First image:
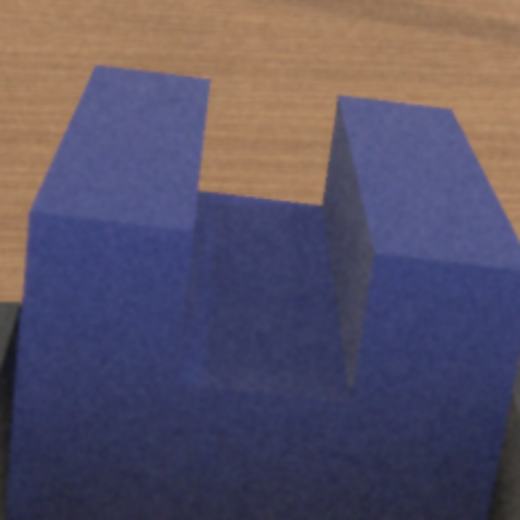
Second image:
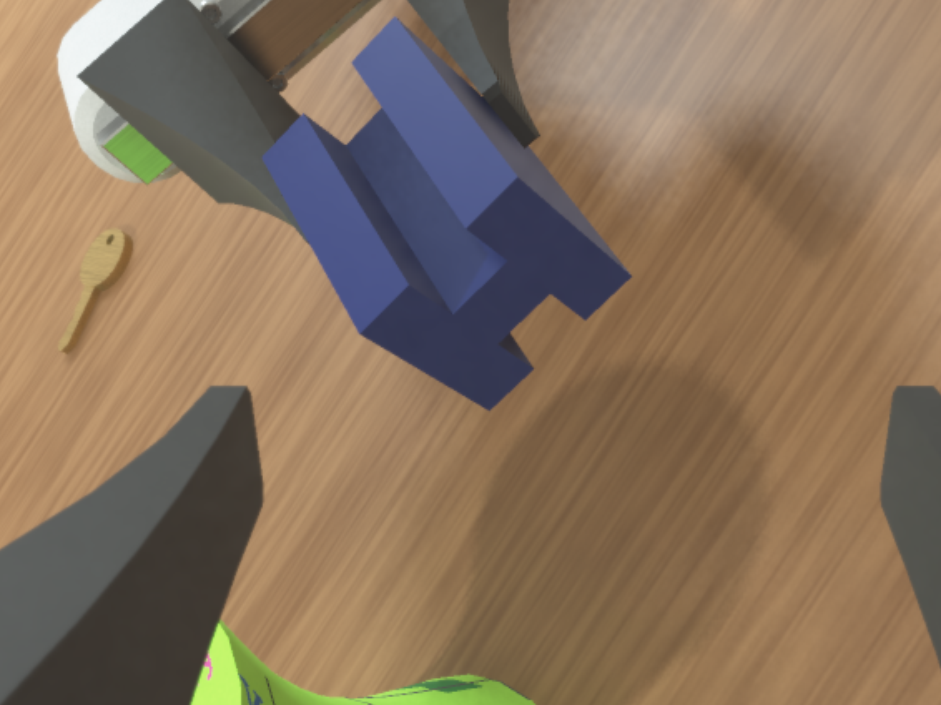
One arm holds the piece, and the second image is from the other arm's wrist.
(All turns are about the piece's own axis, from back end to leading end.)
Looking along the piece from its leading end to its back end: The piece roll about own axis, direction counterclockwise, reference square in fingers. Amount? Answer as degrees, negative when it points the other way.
7
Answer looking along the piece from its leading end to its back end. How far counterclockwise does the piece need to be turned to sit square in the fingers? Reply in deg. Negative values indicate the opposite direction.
-7
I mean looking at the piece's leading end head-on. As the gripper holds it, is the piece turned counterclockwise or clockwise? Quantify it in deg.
counterclockwise, 7°
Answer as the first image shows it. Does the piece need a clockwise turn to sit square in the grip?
no
